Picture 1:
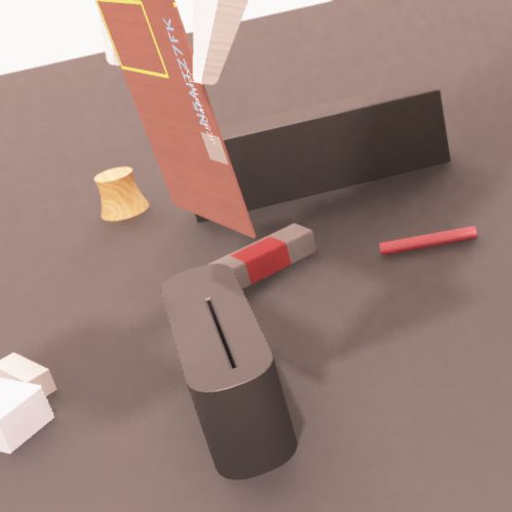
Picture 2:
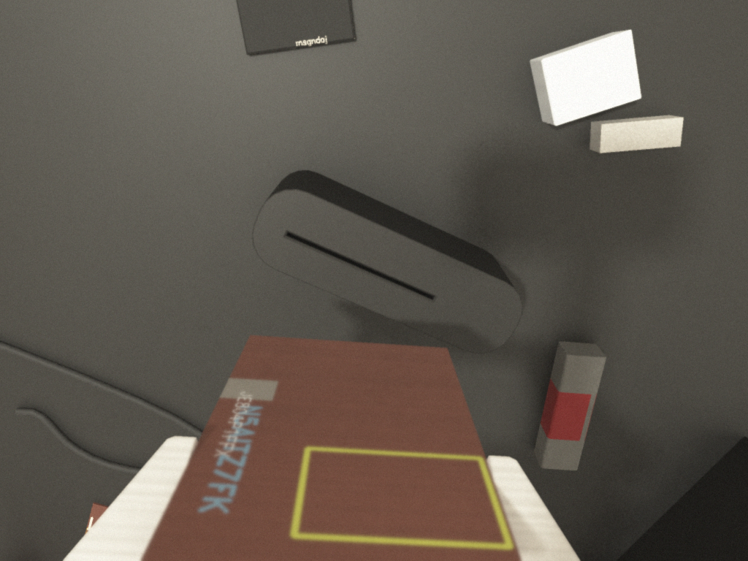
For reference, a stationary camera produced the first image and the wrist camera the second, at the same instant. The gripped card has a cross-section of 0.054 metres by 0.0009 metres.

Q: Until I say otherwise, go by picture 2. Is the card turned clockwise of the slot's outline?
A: No.
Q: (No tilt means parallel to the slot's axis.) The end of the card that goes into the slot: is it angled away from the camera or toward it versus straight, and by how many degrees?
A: Away from the camera, 3.5°
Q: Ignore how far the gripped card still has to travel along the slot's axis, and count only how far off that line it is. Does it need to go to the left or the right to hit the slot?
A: right
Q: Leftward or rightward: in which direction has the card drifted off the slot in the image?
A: Leftward
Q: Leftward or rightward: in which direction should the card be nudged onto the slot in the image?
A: Rightward
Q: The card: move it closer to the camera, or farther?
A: Closer
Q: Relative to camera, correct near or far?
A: Near
